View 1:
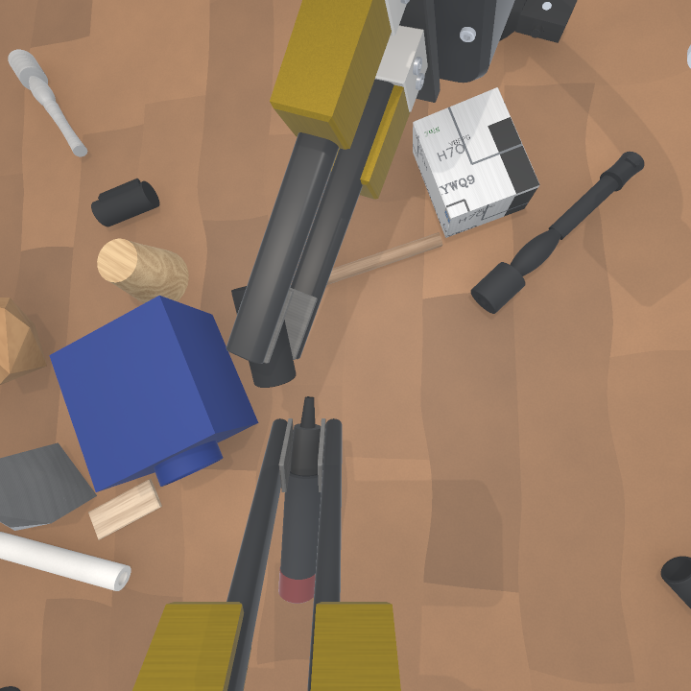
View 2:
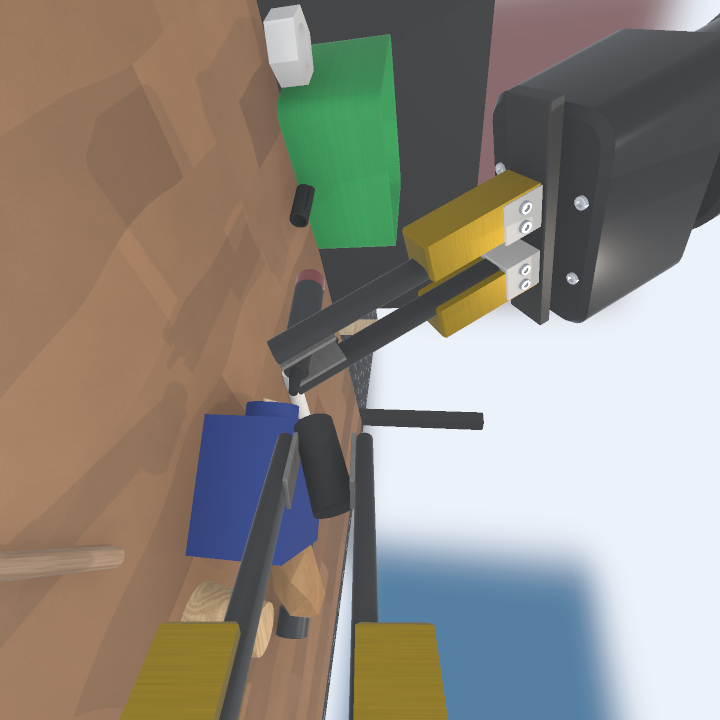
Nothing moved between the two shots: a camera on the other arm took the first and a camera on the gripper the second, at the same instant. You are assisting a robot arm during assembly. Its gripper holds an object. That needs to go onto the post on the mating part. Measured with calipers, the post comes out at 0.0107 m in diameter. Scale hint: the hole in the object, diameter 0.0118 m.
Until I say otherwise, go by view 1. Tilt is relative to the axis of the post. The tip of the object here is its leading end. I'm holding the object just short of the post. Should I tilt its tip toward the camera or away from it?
Toward the camera.
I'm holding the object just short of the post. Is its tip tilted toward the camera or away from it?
Away from the camera.
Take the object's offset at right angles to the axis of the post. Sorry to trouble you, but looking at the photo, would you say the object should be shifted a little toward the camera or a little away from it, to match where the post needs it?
away
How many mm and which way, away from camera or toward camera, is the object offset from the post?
2.2 mm toward the camera.
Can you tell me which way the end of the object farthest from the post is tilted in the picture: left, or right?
Left
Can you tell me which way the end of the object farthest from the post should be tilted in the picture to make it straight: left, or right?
Right
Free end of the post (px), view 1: (309, 397)
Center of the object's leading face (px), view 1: (275, 379)
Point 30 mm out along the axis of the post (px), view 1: (314, 311)
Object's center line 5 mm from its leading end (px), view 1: (272, 365)
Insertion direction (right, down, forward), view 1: [-0.06, 1.00, 0.04]
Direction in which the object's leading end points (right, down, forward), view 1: [0.16, 0.95, 0.27]
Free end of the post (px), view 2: (293, 393)
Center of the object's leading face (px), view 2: (313, 423)
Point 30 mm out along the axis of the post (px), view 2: (281, 468)
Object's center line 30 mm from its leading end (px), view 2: (333, 503)
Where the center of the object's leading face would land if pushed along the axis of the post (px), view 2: (314, 410)
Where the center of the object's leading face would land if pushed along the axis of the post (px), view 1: (274, 397)
